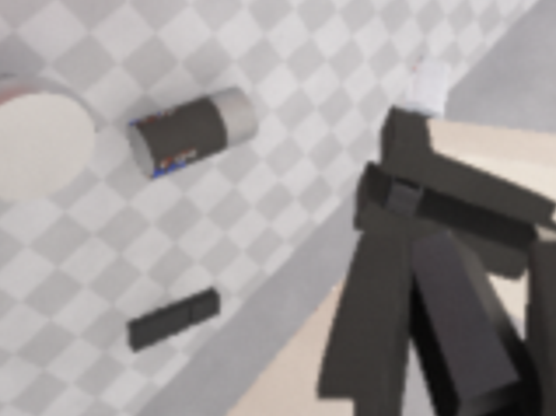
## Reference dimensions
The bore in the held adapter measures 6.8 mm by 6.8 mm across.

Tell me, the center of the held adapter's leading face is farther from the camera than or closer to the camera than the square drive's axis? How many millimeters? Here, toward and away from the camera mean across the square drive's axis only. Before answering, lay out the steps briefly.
Leading end at (435, 268), square drive at (401, 201)
Gap along the axis ≈ 28.6 mm
Pushed straight on, it lands at (442, 195)
Its miss has a component of 12.2 px closer to the camera
Scale that way ≈ 4.57 px/mm
Offset = 12.2 / 4.57 = 2.7 mm
=> closer, 2.7 mm
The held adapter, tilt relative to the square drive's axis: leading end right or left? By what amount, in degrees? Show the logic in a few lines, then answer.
Leading end at (435, 268)
30 mm back along its center line: (486, 392)
If it were straight, that would be at (423, 390)
The difference has a component of 63.9 px right
At about 7.96 px/mm, that's 63.9 / 7.96 = 8.0 mm
Its rear end leans asin(8.0 / 30) = 15° that way, so its leading end points left
=> left, 15°
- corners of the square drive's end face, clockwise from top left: (392, 182), (422, 194), (410, 220), (381, 208)
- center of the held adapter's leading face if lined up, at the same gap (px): (385, 274)
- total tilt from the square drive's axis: 16°
